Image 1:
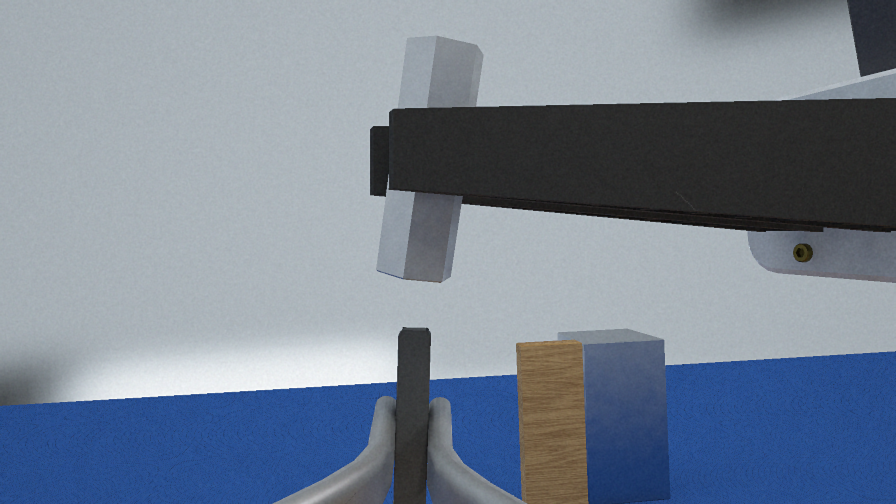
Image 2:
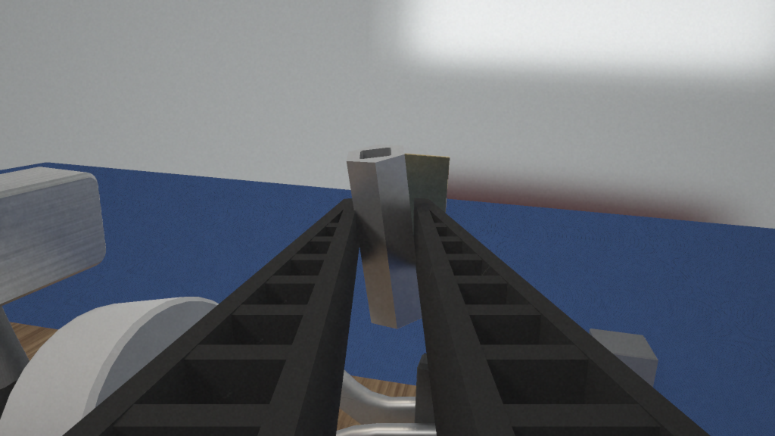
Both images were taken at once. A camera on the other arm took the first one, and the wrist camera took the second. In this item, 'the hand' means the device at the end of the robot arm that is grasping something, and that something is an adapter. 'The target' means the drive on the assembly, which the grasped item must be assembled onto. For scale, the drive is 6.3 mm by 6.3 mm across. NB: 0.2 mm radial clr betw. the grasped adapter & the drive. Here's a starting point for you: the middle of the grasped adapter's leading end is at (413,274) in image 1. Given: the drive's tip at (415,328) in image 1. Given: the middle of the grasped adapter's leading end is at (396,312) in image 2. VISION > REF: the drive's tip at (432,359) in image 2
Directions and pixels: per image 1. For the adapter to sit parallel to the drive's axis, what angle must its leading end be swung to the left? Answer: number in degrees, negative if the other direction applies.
-6

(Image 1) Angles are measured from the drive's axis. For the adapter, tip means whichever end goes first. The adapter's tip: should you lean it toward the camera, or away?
toward

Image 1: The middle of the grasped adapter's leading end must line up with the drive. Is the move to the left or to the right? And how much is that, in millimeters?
0.5 mm right

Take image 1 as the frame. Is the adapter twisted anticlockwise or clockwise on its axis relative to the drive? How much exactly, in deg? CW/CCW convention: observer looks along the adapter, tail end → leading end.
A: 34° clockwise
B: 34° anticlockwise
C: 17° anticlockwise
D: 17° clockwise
C

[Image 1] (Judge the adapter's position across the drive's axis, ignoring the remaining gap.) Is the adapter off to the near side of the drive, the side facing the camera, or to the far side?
near

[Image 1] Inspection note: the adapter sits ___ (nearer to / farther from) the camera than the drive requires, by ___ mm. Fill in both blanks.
Nearer to, 9.6 mm

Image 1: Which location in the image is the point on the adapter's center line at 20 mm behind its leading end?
(429,164)

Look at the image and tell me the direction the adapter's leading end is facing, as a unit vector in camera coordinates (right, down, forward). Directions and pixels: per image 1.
[-0.14, 0.98, 0.11]

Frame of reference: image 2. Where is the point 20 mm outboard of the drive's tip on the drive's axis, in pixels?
(436,285)

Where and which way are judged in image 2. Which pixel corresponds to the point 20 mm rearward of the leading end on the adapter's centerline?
(386,239)

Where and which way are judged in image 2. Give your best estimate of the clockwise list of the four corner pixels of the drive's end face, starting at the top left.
(424,352), (444,355), (441,367), (419,363)

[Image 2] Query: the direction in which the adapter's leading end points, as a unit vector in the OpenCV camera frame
[0.12, 0.92, 0.38]

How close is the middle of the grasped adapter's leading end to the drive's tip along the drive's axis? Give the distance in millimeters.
11.1 mm

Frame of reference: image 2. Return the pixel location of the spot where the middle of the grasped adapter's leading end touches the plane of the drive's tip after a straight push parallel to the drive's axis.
(395,352)

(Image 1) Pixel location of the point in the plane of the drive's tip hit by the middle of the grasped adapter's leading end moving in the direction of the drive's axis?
(412,335)

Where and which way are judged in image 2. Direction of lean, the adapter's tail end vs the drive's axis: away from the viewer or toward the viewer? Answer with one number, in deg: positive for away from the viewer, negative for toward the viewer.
-5
